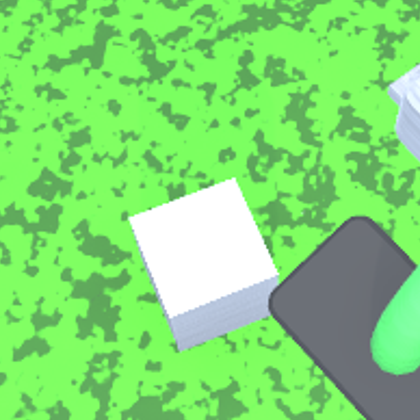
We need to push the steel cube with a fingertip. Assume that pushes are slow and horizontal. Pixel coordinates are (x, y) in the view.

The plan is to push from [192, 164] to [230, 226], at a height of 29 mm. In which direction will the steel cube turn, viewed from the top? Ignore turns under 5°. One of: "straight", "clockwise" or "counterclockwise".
clockwise
